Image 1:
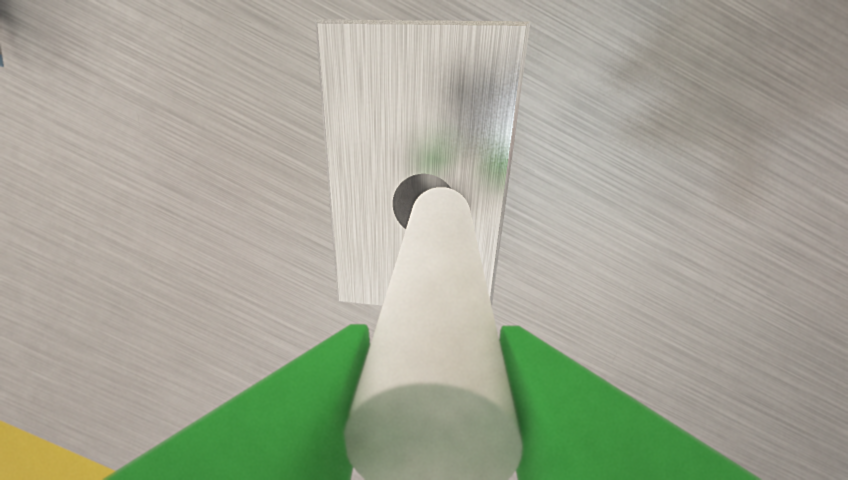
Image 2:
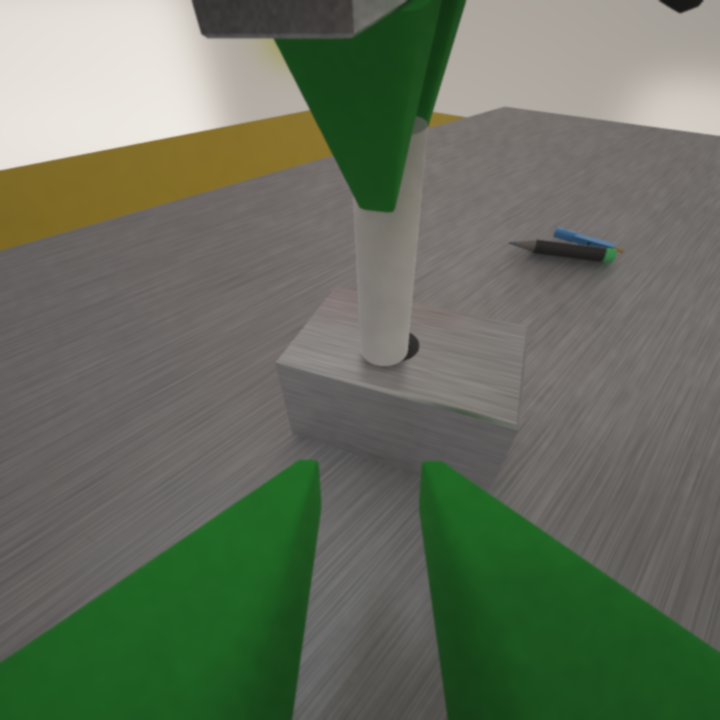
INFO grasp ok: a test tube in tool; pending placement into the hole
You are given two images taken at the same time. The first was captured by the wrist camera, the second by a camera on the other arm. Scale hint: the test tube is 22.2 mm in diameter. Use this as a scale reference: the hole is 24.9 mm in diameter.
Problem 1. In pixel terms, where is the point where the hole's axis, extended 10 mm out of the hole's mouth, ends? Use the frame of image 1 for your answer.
[420, 214]
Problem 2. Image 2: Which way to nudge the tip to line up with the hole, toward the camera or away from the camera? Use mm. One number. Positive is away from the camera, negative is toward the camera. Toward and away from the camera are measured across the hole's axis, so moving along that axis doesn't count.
5.6
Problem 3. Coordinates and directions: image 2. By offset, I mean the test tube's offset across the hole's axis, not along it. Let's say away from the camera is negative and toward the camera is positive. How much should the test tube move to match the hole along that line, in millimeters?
-5.6 mm
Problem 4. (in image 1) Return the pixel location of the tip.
[441, 215]
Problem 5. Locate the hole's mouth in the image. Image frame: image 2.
[393, 344]
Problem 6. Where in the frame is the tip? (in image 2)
[384, 349]
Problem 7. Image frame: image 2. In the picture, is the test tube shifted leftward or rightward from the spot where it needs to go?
It's shifted leftward.
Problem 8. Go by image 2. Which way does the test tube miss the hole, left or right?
left
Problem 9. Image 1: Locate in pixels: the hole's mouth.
[424, 206]
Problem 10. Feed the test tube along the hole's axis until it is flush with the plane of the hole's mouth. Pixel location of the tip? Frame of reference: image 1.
[441, 214]
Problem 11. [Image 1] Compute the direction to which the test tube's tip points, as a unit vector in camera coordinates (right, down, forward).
[0.06, -0.39, 0.92]
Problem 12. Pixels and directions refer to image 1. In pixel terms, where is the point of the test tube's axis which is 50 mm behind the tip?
[438, 281]
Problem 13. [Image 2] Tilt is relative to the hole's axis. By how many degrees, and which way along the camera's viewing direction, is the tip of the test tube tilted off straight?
4° away from the camera
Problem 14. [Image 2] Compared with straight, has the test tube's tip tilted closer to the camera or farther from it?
Farther from the camera.
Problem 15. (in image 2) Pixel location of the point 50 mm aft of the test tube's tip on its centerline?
[385, 256]
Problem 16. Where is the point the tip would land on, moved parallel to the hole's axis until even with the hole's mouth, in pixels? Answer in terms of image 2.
[383, 351]
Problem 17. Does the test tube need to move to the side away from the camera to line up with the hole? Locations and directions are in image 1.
No
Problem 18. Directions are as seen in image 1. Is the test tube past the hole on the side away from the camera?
Yes
